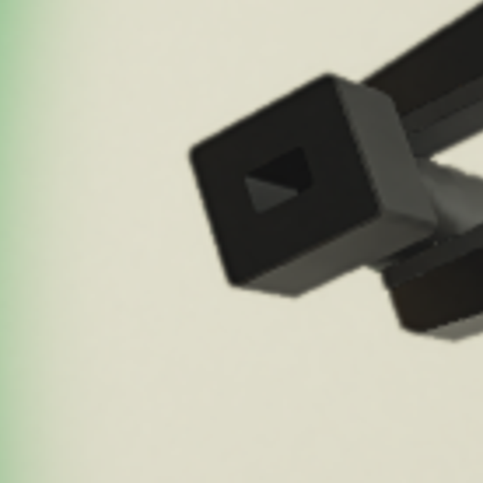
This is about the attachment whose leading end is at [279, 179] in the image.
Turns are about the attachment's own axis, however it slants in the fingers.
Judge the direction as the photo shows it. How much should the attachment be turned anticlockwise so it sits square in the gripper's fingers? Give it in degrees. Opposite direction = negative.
0
